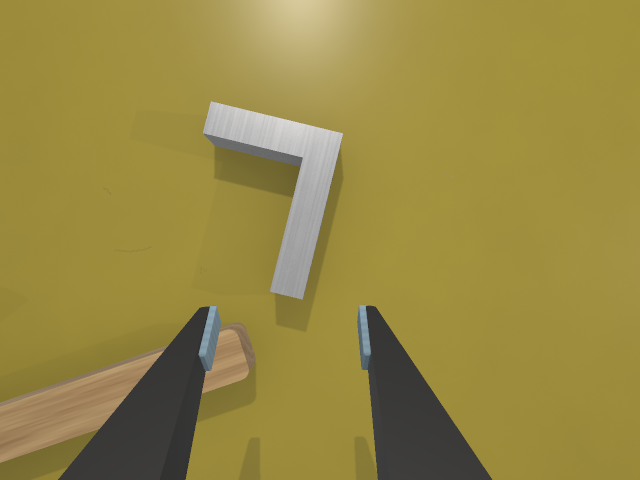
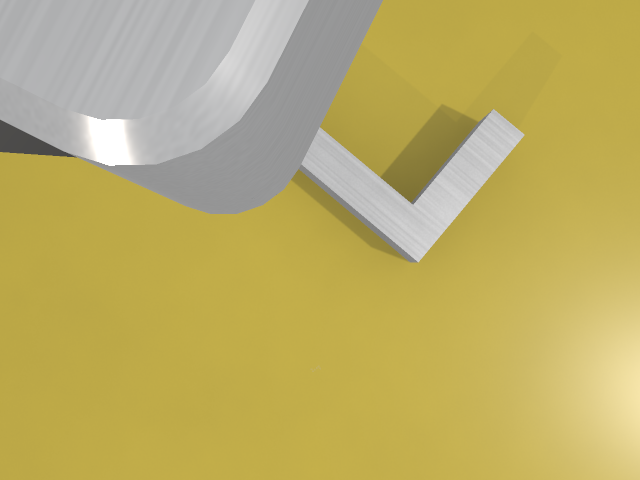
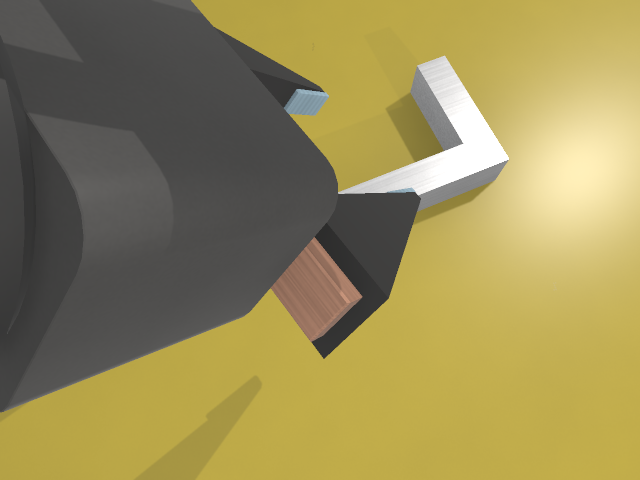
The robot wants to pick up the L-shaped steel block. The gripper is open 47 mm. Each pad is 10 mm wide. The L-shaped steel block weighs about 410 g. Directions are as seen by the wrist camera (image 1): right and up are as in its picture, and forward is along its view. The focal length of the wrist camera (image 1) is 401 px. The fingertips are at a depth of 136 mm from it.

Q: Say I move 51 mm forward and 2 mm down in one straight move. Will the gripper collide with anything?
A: No
